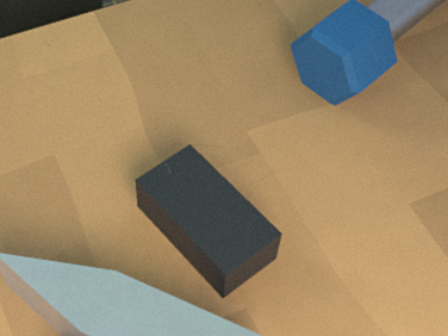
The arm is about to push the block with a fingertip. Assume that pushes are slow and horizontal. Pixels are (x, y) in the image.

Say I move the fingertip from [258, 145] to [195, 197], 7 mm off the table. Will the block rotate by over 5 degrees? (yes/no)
yes
